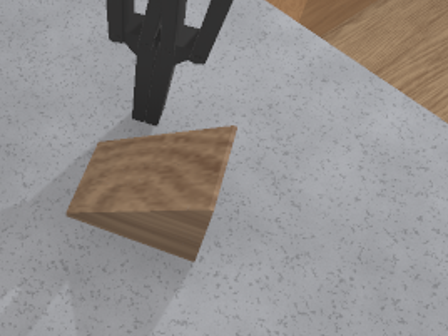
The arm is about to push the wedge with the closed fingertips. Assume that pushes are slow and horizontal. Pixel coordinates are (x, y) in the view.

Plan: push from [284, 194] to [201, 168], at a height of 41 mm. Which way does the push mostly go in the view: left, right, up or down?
left

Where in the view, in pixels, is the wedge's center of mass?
[165, 188]

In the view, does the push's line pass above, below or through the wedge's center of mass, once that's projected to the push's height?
Through it

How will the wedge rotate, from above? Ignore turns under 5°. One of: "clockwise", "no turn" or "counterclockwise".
no turn
